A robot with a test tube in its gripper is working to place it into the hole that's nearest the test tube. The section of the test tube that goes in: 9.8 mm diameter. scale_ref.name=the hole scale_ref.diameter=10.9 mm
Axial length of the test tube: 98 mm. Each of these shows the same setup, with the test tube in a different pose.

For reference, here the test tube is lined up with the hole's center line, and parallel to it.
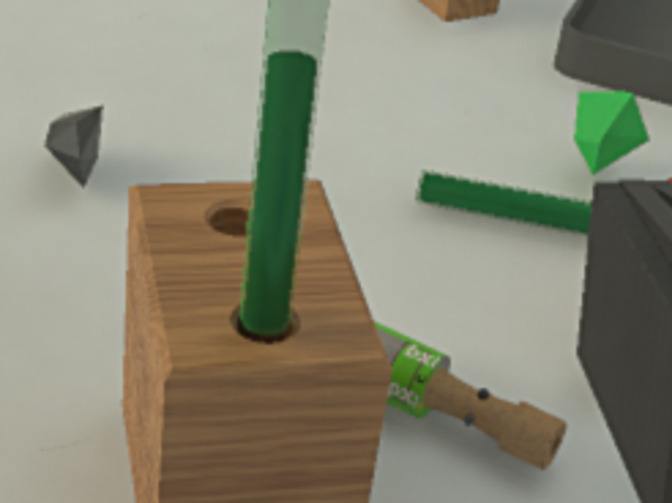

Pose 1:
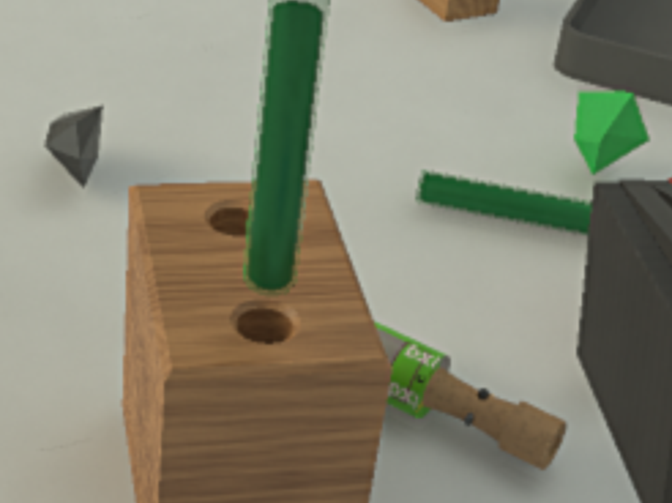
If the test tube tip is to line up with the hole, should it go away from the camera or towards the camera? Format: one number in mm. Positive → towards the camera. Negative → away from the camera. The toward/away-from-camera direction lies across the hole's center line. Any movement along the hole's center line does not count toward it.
0
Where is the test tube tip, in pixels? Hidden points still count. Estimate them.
(269, 281)
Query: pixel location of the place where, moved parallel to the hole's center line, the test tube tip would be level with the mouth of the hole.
(265, 322)
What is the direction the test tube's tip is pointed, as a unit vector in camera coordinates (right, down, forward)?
[-0.08, 0.81, 0.58]
